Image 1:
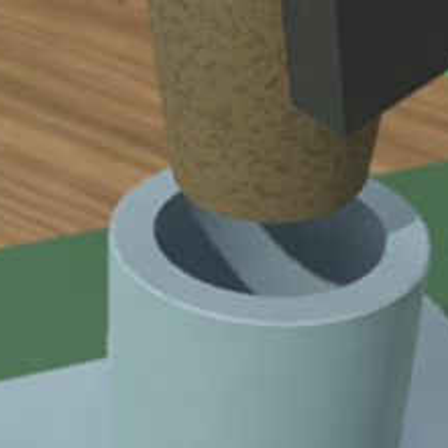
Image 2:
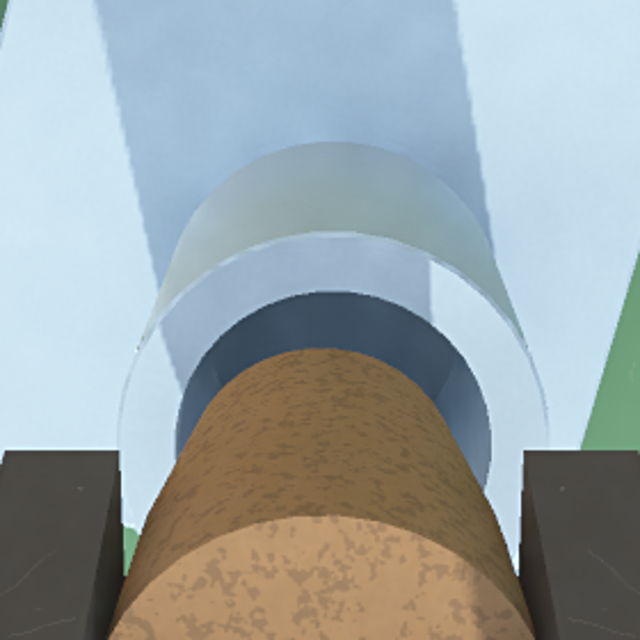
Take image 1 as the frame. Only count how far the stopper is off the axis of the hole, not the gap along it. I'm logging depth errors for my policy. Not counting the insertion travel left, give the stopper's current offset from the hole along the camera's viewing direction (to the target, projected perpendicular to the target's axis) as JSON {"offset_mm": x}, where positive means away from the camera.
{"offset_mm": 0.7}
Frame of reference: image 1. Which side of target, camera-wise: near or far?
Far.
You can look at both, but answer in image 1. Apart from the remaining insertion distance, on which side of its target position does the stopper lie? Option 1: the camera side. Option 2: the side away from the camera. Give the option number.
2
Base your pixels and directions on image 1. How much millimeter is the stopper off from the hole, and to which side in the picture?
0.7 mm to the left
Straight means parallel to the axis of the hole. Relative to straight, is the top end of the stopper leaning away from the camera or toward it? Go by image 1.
It leans 3 degrees toward the camera.
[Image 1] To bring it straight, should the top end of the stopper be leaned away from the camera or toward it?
Lean it 3 degrees away from the camera.
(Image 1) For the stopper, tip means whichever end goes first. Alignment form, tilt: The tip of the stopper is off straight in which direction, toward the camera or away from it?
The tip is off straight by 3° away from the camera.
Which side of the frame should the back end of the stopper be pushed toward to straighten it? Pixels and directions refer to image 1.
Right
